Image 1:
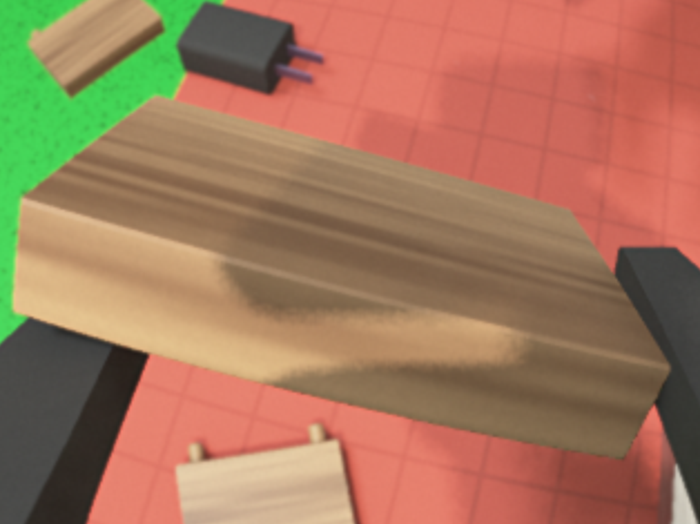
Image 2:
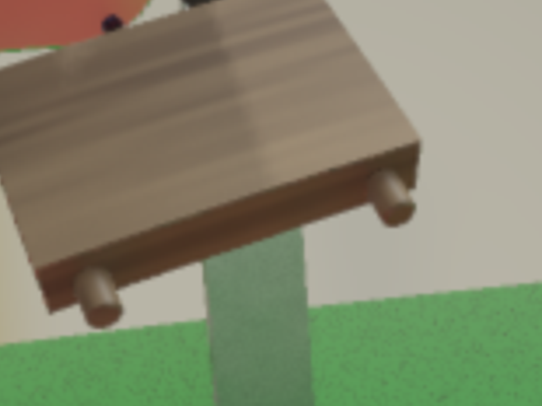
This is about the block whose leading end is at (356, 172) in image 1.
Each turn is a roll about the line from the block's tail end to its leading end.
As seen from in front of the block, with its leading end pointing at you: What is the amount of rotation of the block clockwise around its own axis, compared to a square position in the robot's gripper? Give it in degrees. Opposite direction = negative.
-16

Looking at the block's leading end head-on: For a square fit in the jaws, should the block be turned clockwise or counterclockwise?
Clockwise

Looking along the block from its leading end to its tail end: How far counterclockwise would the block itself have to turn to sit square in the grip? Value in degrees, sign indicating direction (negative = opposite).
-16
